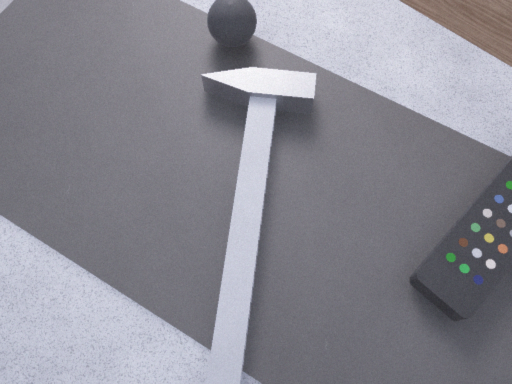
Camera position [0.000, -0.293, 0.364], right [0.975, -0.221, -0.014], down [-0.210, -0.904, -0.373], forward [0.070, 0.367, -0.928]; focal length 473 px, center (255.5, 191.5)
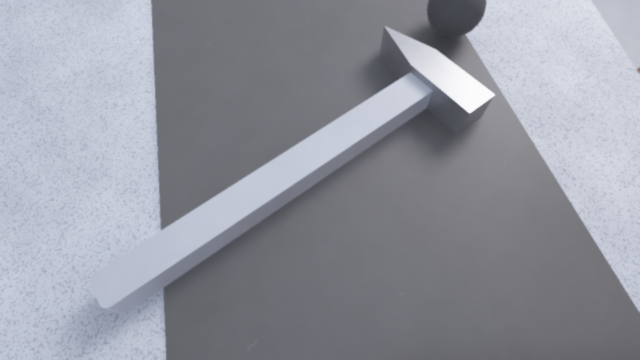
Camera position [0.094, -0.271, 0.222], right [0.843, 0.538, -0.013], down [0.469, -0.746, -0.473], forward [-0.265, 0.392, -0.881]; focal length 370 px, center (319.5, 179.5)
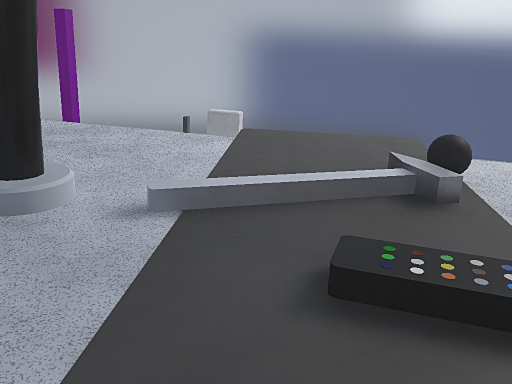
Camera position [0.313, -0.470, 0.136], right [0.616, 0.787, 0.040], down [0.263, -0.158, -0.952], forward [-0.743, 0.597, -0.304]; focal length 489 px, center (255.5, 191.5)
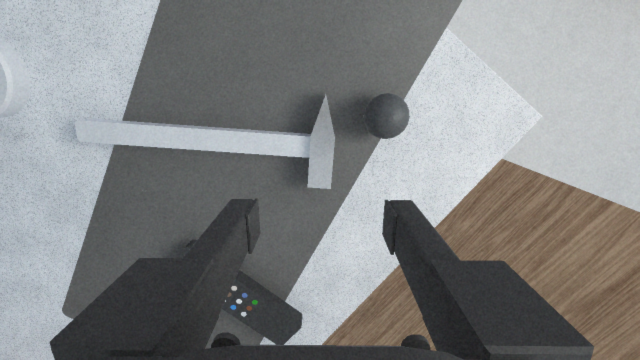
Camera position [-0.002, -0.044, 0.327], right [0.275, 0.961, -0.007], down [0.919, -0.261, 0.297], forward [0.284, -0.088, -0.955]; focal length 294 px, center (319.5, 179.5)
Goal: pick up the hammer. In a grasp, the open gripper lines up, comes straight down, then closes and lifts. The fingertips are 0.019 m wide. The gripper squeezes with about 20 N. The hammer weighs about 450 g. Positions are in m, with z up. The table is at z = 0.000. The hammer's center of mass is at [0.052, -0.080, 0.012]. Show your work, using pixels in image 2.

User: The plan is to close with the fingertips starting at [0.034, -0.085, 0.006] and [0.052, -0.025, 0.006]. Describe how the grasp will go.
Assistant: Open fingertips: [389, 94] and [443, 54]
Their height above the table: 0.006 m
Way in: a finger hits the ball at [454, 16].
Answer: A finger hits the ball on the way in.
